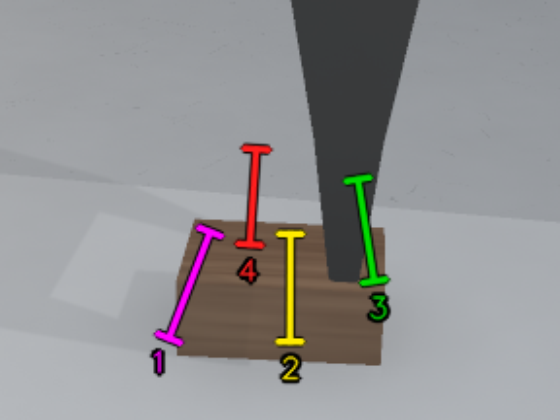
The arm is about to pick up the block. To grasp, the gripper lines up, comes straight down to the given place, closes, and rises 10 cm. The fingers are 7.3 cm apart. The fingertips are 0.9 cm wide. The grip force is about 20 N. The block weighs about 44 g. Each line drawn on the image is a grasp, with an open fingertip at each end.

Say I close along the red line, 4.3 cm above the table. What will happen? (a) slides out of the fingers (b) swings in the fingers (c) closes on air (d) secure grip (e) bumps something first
c
